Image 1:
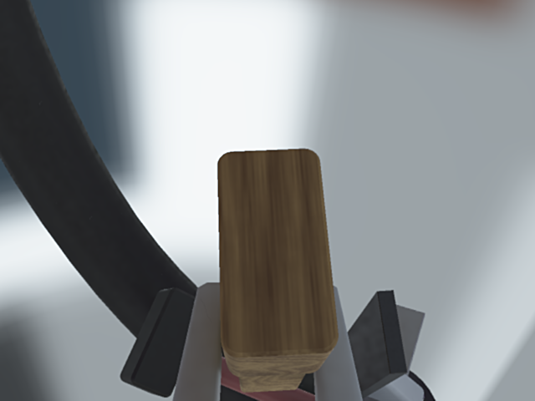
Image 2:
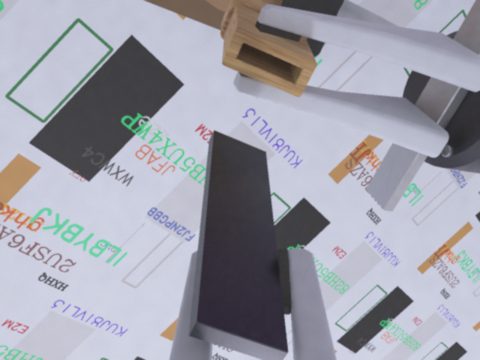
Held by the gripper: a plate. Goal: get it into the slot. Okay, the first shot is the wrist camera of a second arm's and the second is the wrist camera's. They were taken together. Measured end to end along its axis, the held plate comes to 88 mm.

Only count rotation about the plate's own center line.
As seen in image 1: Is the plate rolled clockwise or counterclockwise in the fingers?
Counterclockwise
